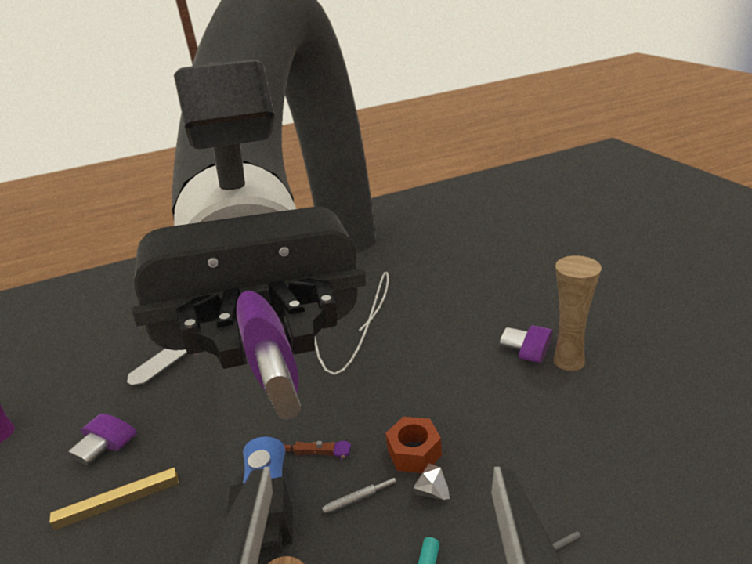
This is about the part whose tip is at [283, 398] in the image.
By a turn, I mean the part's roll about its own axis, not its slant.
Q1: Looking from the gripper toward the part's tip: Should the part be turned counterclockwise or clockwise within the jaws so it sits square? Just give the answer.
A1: Counterclockwise
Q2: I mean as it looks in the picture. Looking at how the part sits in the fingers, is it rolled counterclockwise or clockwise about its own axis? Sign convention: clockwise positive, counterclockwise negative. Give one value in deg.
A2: -12
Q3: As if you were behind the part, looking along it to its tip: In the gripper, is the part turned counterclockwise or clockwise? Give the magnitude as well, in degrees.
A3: 12 degrees clockwise
